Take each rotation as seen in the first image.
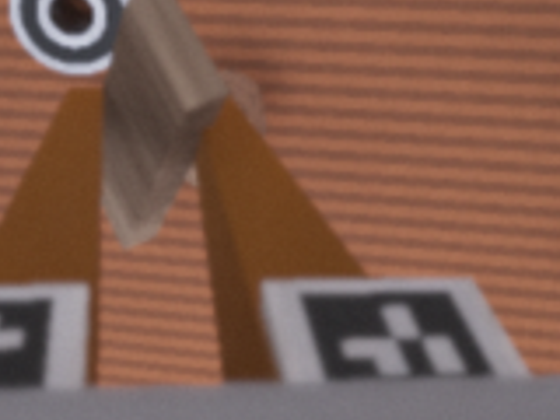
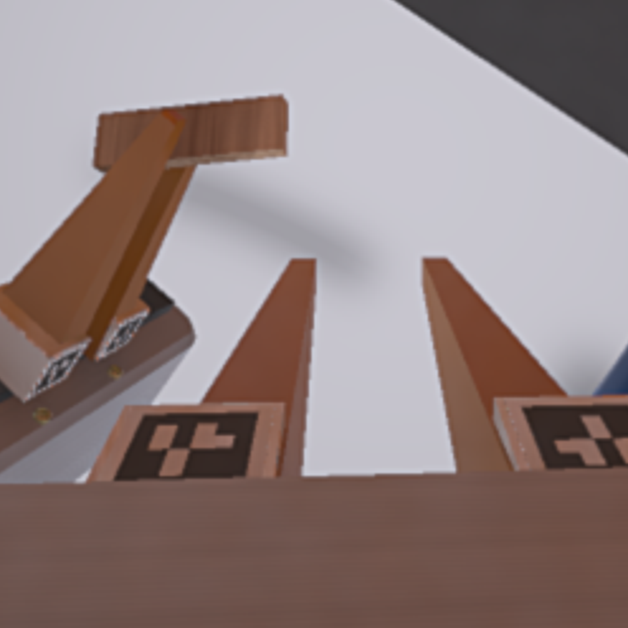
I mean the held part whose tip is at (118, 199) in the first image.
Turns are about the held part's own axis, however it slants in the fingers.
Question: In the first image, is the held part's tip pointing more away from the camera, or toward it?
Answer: Away

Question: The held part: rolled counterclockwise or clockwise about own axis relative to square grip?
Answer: Counterclockwise
